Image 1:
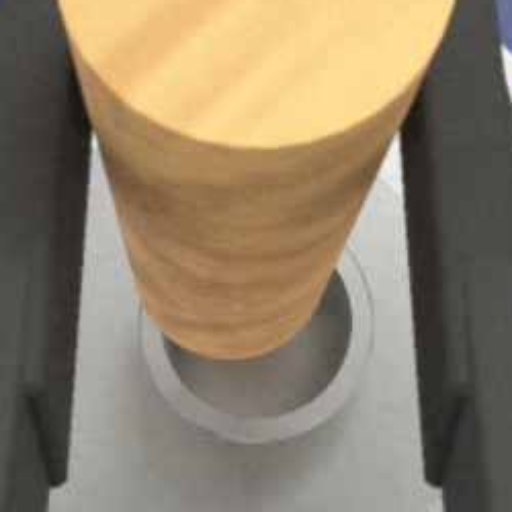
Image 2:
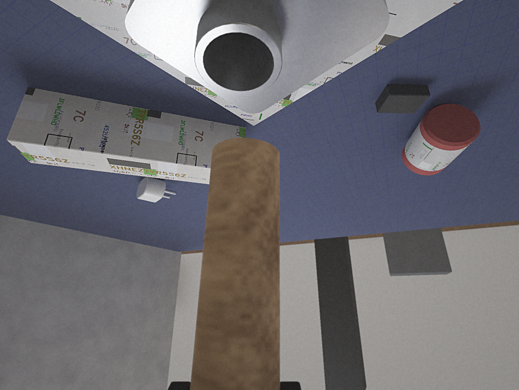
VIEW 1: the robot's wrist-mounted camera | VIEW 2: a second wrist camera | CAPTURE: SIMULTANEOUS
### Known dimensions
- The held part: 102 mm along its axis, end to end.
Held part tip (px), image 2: [246, 155]
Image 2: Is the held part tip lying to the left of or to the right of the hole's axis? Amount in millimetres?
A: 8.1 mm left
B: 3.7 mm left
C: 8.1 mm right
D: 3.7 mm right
D
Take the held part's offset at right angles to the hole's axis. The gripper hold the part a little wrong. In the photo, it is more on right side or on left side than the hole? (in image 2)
Right side
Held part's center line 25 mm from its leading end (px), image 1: [233, 218]
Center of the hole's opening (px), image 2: [238, 65]
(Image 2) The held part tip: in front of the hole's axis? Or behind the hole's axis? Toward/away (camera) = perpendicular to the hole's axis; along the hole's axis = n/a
Behind
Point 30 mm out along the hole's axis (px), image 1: [257, 296]
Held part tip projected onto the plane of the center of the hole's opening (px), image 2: [247, 72]
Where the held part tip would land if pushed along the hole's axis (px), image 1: [232, 296]
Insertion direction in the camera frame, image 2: [0.00, -0.93, 0.36]
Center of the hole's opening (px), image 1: [256, 320]
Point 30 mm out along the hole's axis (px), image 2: [236, 129]
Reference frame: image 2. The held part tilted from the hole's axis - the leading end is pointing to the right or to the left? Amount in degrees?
1° right
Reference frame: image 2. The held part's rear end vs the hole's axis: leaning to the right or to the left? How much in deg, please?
1° left
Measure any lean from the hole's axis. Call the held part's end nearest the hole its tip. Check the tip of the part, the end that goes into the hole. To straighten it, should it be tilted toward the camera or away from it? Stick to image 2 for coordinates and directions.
Away from it
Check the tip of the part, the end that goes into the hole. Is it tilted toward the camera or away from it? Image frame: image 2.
Toward the camera
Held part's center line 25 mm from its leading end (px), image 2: [242, 225]
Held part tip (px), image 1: [230, 260]
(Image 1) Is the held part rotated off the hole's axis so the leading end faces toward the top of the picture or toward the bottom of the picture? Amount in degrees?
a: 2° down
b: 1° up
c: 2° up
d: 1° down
a
